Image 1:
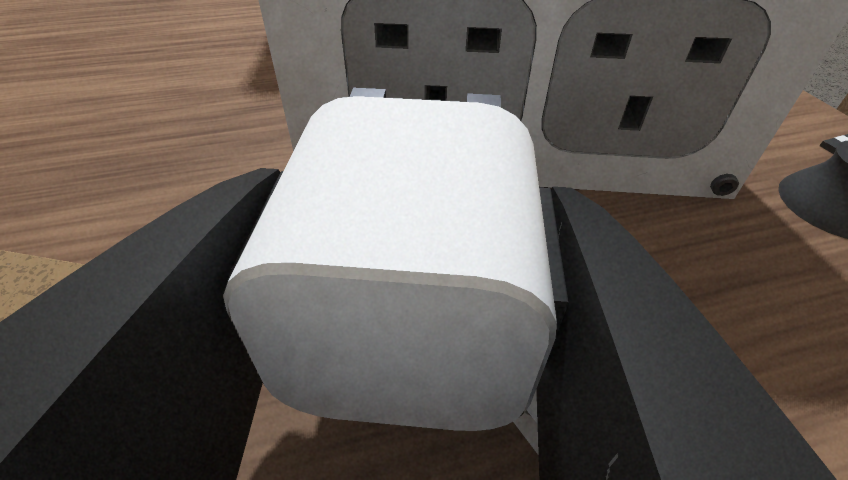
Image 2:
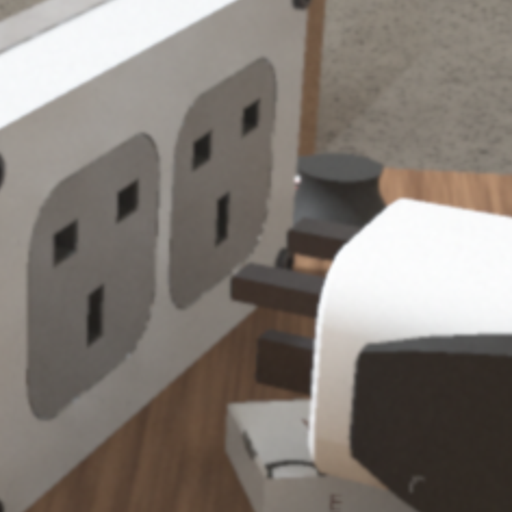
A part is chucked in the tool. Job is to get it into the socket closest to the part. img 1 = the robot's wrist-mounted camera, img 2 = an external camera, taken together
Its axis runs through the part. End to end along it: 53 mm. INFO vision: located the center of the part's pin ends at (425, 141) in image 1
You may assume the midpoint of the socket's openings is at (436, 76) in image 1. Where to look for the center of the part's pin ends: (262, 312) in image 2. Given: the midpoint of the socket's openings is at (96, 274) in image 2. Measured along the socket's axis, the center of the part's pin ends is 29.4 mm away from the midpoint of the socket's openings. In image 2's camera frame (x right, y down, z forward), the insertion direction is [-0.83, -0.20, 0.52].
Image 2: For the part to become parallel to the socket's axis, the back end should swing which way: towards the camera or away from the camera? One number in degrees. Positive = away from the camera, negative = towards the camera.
0
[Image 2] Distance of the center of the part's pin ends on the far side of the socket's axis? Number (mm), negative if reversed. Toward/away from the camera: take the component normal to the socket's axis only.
0.1
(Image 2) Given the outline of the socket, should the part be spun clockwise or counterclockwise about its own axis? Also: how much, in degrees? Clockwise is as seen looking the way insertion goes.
0°
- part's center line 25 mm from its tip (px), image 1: (413, 222)
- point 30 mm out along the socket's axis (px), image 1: (425, 142)
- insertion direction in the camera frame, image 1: [0.09, -0.71, 0.70]
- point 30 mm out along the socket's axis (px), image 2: (266, 312)
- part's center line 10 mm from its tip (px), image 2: (323, 325)
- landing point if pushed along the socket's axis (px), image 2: (96, 275)
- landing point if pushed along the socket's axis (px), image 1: (436, 76)
